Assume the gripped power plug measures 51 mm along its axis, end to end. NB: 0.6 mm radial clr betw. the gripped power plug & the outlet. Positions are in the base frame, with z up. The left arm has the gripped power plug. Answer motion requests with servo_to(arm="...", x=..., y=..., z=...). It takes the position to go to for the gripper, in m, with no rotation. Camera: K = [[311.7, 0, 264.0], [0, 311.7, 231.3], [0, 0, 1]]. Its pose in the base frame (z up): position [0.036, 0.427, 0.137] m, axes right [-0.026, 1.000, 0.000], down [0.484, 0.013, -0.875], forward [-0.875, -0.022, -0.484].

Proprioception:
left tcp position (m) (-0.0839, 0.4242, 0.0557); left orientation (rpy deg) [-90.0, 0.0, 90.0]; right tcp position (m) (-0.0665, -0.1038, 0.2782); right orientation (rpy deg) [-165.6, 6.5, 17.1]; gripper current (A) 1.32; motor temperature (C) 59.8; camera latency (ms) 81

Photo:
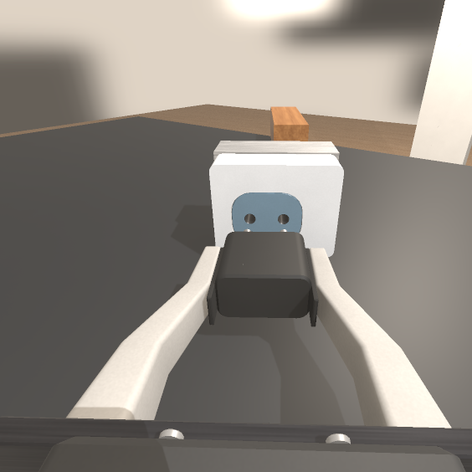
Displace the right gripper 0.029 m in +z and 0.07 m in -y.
servo_to(arm="right", x=-0.0665, y=-0.1738, z=0.3072)
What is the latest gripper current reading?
1.32 A
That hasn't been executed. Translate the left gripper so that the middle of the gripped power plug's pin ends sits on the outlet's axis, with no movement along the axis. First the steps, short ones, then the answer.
Now at (-0.0839, 0.4242, 0.0557)
Move by (0.0000, 0.0004, 0.0003)
x: -0.0839 + 0.0000 = -0.0839
y: 0.4242 + 0.0004 = 0.4246
z: 0.0557 + 0.0003 = 0.0560
Final answer: servo_to(arm="left", x=-0.0839, y=0.4246, z=0.0560)
